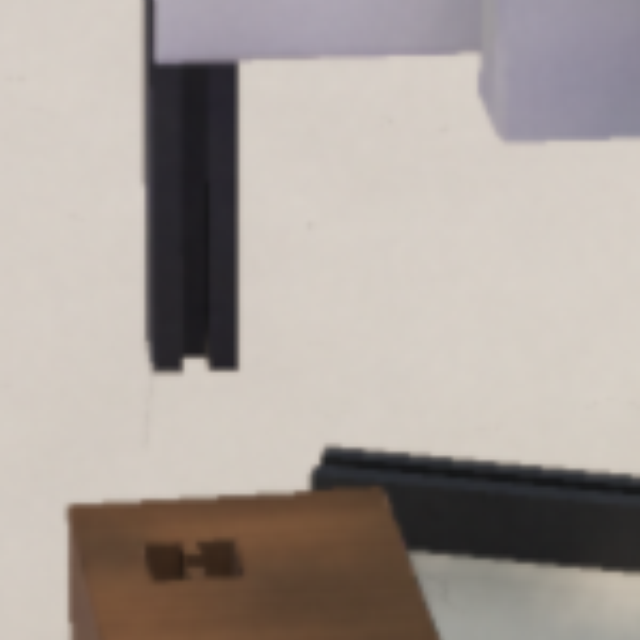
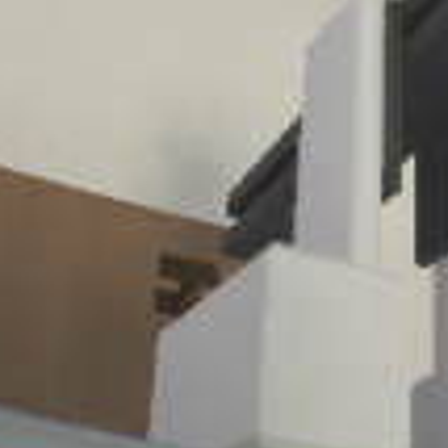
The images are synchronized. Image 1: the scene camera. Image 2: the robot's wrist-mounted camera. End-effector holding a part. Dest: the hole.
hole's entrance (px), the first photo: [193, 558]
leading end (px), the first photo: [191, 353]
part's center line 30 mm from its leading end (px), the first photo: [190, 103]
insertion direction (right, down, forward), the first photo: [-0.02, 0.89, 0.45]
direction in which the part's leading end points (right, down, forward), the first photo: [-0.03, 0.87, 0.49]
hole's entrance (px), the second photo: [189, 288]
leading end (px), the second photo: [255, 232]
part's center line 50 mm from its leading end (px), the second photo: [430, 57]
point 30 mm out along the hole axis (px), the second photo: [270, 219]
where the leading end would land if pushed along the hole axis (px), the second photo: [189, 288]
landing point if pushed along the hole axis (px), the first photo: [193, 558]
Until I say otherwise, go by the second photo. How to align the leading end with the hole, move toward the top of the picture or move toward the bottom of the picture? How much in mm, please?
0.0 mm
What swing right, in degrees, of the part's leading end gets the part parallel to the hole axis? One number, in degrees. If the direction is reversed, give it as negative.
-3.1
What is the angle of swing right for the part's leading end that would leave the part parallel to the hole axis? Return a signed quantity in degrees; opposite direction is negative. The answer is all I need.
-3.1
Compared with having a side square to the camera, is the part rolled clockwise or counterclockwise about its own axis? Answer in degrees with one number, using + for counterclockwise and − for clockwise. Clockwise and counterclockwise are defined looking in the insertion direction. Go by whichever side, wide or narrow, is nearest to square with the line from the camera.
35.9
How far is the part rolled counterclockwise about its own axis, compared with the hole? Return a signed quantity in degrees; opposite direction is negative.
-1.6
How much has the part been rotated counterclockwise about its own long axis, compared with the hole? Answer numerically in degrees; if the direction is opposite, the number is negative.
-1.6
